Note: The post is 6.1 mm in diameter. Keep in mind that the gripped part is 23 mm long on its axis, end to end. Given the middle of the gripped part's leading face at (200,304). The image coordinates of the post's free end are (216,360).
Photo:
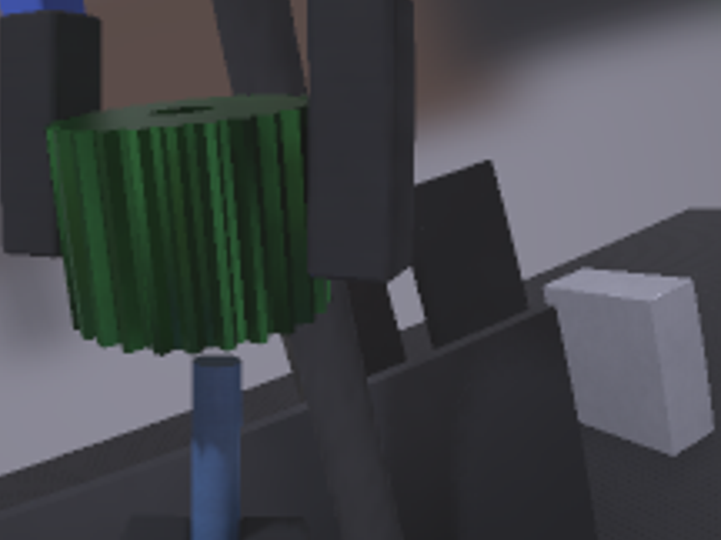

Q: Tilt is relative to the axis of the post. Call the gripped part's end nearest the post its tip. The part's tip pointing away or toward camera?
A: away
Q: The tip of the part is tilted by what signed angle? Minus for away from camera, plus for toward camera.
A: -8°
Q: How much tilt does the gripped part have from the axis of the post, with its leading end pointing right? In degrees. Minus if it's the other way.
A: 5
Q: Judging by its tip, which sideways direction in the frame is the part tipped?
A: Right
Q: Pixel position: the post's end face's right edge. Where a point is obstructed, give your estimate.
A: (242,360)
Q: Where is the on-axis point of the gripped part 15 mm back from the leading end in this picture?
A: (188,181)
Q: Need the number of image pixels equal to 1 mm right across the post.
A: 8.2
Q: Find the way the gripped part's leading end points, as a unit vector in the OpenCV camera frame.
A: [0.09, 0.96, 0.27]
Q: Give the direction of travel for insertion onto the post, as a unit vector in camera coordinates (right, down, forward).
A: [0.00, 0.99, 0.14]
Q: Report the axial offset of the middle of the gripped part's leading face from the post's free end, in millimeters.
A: 7.0 mm
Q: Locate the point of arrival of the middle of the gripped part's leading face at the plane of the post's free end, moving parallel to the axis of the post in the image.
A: (200,360)
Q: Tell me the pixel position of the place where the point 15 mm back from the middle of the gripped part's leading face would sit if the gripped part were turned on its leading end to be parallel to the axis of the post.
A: (201,179)
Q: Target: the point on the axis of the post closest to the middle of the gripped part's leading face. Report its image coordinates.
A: (217,304)
